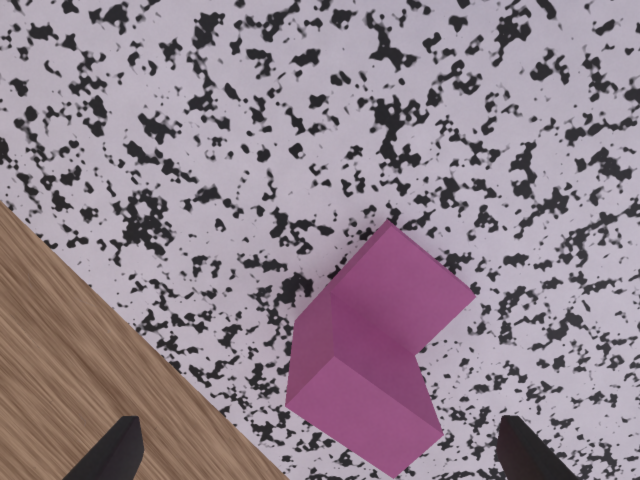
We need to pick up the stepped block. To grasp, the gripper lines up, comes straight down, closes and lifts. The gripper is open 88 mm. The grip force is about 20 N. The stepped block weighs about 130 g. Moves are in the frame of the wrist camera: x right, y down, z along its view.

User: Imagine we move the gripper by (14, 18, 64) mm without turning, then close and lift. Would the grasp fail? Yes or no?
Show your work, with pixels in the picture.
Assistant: Open fingertips: (244, 404) and (466, 404)
Their height above the table: 62 mm
Way in: clear.
The fingers overlap it by 4 mm from their tips.
Width at the pads: 55 mm
Once gripped, the pads press on it about 10° from head-on.
Weight: about 130 g
Center of mass: (367, 351), 10 mm horizontally from the middle of where it's gripped
The pads can hold that.
Answer: No
